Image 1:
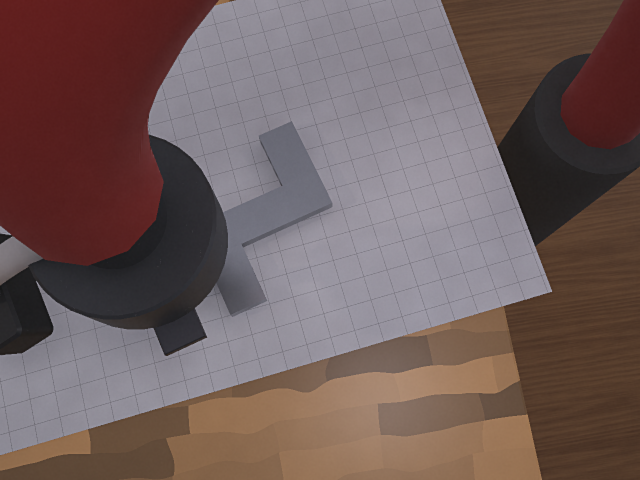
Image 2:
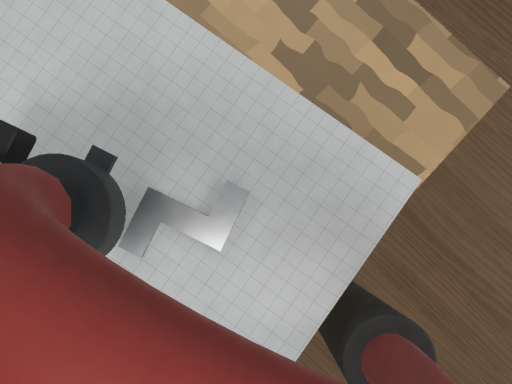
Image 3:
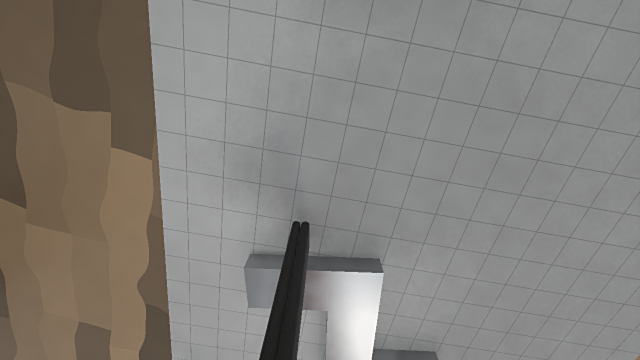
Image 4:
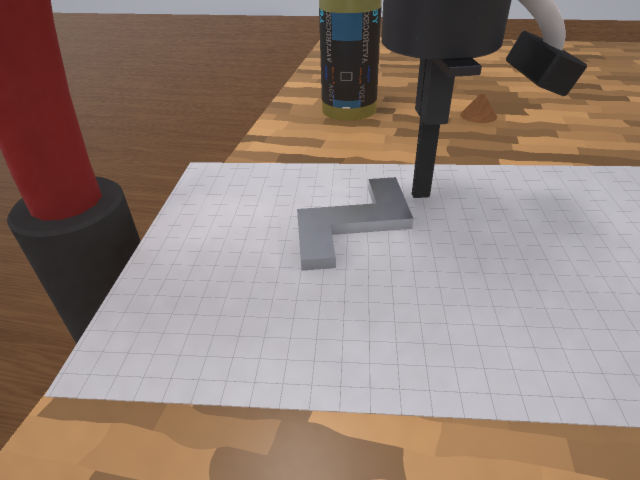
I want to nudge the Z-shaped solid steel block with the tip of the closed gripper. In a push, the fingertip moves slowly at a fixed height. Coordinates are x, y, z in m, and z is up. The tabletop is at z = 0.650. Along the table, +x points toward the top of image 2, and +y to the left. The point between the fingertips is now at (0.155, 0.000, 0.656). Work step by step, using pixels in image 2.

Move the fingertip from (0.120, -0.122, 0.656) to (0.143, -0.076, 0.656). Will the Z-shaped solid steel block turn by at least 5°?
Center of mass: (184, 218)
Path: (240, 249) to (193, 226)
Looking along the push, its line passes 0.003 m left of the center of mass.
That leaves almost no lever to turn it.
Answer: No
